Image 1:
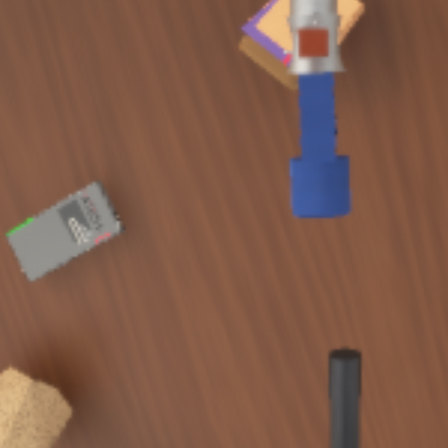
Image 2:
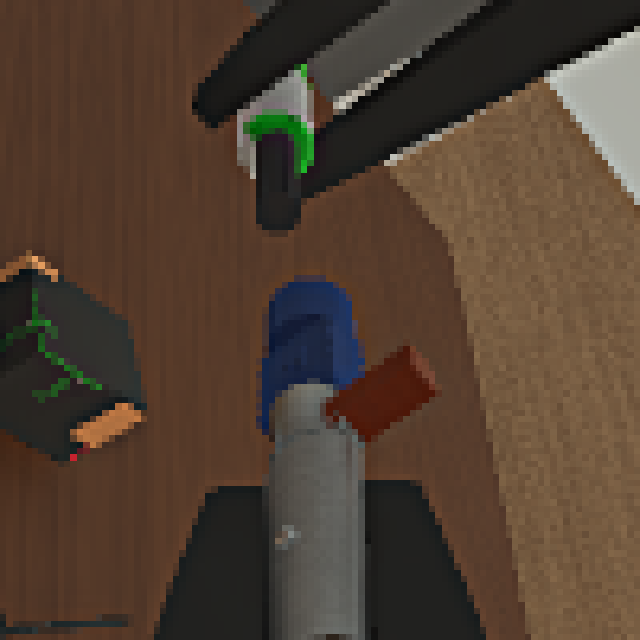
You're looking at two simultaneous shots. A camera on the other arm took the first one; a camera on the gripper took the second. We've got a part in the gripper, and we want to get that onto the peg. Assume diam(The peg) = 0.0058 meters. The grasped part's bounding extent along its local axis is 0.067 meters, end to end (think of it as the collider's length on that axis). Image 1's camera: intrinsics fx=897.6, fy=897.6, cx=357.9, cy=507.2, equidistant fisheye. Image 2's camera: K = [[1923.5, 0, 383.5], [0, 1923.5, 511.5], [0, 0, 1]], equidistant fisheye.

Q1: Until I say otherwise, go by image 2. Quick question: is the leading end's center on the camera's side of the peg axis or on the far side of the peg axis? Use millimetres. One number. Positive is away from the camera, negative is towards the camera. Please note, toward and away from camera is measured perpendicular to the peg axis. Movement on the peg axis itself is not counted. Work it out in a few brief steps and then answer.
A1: Image 2: leading end at (309, 314), peg at (277, 213)
Image 1: leading end at (321, 213), peg at (345, 354)
Let g be the gap along the axis, d the offset away from image 2's camera, and s the offset to the right in image 2
s ≈ 3.3 mm
In image 2 it looks 11.7 mm out along the axis: 0.35 g + 0.93 d - 0.02 s = 11.7
In image 1 it looks 24.1 mm out along the axis: 0.93 g + 0.21 d - 0.3 s = 24.1
Solving: g = 26.4 mm, d = 2.7 mm
Answer: 2.7
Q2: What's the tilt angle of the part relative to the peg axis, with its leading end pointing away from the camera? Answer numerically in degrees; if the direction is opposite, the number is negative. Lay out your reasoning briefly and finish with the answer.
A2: If it were straight, the part would be seen about 24° from end-on
It's seen about 27° from end-on
Its back end leans 27 - 24 = 3° away from the camera, so its leading end points towards the camera
Answer: -3
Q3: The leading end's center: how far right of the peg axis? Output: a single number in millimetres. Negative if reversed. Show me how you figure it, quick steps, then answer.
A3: Leading end at (309, 314), peg at (277, 213)
Gap along the axis ≈ 26.4 mm
Pushed straight on, it lands at (304, 231)
Its miss has a component of 26.2 px right
Scale that way ≈ 7.91 px/mm
Offset = 26.2 / 7.91 = 3.3 mm
Answer: 3.3
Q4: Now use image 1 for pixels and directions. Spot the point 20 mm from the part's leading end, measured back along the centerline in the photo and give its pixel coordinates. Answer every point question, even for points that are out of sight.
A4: (317, 97)
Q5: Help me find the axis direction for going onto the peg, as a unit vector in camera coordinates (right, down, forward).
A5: [-0.01, 0.85, 0.52]
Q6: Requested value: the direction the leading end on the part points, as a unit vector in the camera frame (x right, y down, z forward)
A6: [0.03, 0.88, 0.48]
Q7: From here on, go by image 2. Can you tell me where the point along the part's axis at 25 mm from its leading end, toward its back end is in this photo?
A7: (312, 424)
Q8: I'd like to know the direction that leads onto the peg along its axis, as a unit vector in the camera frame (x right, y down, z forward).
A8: [-0.06, -0.49, 0.87]
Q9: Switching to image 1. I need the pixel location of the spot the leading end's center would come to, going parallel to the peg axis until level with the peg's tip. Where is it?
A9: (322, 356)
